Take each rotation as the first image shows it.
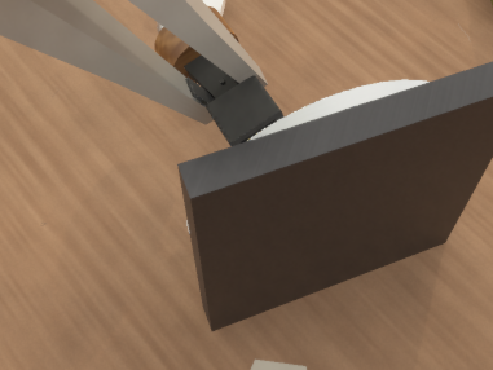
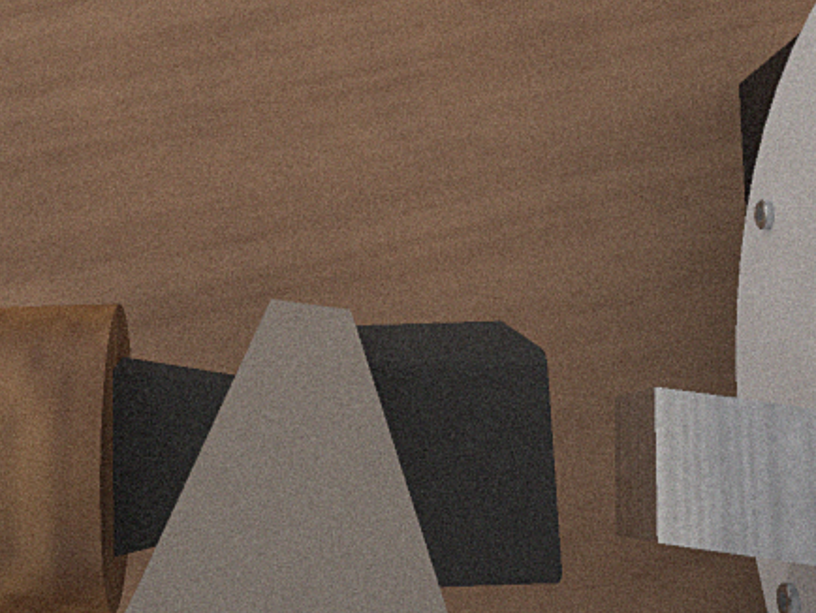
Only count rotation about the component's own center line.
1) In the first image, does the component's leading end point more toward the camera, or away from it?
Toward

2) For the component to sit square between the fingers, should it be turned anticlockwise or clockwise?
Anticlockwise
